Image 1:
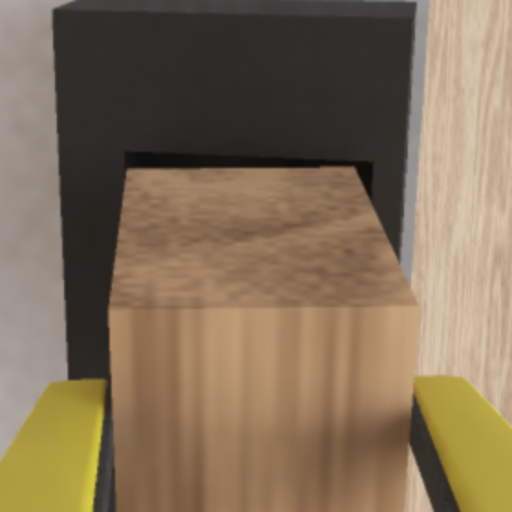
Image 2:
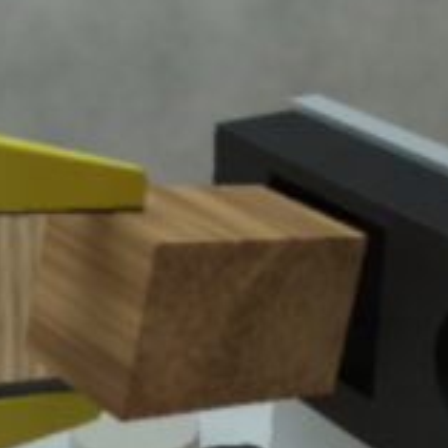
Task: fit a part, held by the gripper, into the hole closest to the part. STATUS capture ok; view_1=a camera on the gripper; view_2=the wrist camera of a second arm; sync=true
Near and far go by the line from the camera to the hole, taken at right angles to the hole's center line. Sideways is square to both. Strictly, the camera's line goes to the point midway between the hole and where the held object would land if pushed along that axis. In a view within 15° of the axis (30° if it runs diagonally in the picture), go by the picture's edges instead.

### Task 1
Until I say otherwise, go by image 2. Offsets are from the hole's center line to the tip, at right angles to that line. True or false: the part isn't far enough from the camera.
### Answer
False
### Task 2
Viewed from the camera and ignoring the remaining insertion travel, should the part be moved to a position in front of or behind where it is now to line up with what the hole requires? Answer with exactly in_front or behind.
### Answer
in_front
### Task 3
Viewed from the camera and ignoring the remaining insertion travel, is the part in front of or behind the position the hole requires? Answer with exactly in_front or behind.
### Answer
behind
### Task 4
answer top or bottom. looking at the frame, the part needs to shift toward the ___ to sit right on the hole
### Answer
bottom
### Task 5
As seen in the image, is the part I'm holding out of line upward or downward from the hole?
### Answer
upward
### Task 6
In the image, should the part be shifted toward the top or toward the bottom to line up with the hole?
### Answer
Toward the bottom
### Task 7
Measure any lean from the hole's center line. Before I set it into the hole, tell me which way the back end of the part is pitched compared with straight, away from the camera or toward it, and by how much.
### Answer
Toward the camera by 8°
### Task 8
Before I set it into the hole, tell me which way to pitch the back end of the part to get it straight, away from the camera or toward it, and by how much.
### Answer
Away from the camera by 8°
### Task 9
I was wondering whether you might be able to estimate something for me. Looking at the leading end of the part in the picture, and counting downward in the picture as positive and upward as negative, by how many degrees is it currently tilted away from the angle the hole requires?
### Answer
+8°
